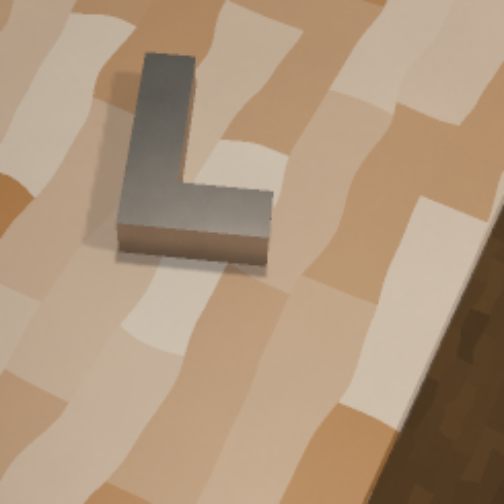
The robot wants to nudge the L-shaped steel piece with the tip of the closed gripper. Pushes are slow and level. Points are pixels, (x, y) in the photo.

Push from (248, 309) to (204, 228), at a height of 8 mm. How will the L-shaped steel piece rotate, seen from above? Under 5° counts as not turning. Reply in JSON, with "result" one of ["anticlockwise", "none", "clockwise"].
{"result": "none"}
